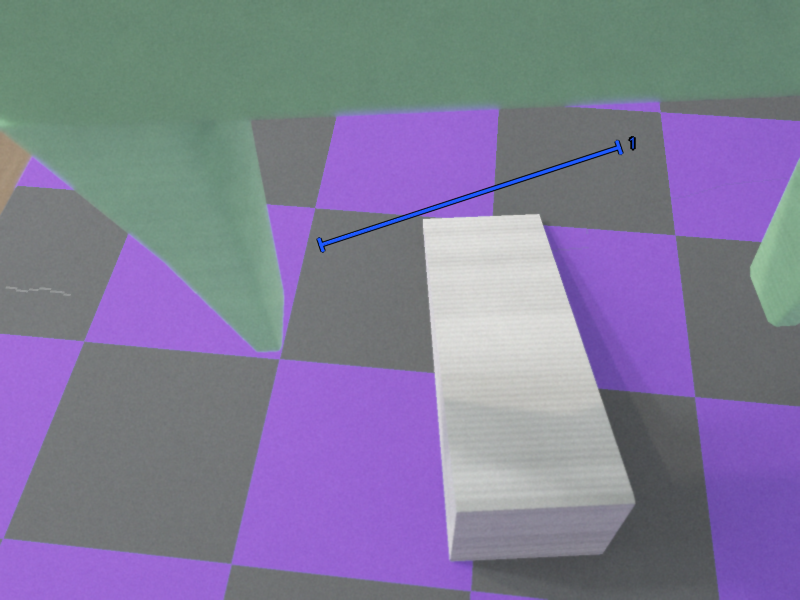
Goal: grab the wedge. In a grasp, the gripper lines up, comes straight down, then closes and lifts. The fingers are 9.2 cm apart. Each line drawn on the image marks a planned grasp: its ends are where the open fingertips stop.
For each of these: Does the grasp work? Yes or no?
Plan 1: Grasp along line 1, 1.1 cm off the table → No
